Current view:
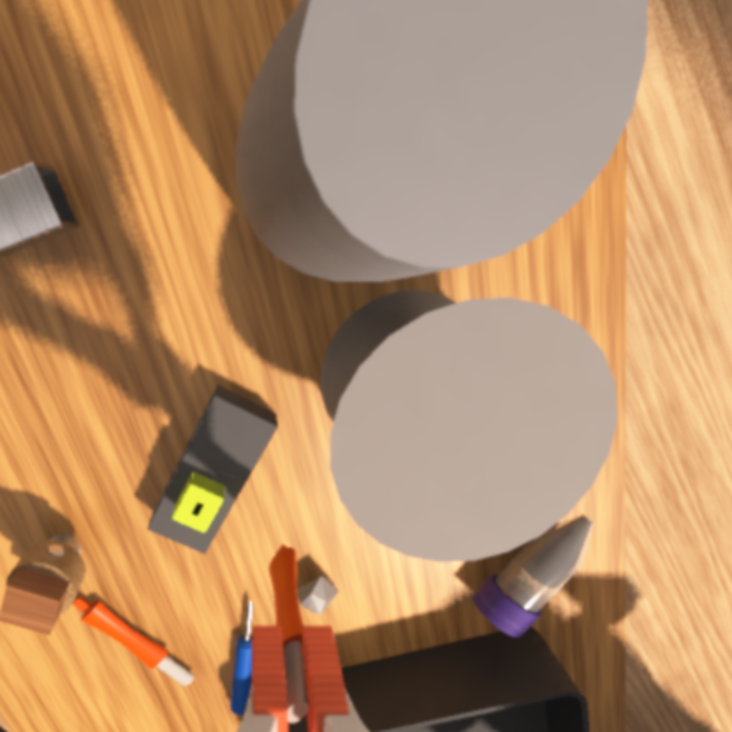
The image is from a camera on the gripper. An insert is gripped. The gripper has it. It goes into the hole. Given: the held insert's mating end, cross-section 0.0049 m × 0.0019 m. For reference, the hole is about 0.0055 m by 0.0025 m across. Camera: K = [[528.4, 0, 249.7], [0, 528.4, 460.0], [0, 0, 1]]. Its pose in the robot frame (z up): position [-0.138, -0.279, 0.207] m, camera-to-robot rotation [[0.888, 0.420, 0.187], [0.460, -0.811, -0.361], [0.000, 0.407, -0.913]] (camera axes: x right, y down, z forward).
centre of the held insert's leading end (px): (281, 549)
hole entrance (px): (197, 509)
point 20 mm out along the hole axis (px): (192, 537)
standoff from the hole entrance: 11.7 mm
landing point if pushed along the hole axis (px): (279, 532)
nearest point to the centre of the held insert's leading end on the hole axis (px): (194, 524)

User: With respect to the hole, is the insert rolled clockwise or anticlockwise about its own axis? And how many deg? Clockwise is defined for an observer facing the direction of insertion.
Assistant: Hard to tell from this view: somewhere between 16° clockwise and 21° anticlockwise. A closer look or another angle would help.

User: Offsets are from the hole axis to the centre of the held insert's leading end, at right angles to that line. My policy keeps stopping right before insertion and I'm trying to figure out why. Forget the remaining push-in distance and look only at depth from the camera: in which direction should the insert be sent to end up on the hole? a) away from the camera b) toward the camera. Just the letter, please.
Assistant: b

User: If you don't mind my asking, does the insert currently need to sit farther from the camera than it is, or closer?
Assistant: closer

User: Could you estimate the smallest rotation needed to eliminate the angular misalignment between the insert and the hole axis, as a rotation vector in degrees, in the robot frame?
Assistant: [0, 0, 0]

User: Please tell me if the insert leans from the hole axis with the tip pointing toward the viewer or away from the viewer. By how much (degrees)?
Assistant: 0°

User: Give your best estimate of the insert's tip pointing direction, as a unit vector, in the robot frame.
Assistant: [0.00, 0.00, -1.00]

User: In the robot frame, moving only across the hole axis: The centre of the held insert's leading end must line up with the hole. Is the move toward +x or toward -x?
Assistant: -x

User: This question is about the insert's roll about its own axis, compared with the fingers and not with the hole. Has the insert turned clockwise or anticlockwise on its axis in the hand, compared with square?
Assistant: clockwise

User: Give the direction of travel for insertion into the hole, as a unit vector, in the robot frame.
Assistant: [0.00, 0.00, -1.00]
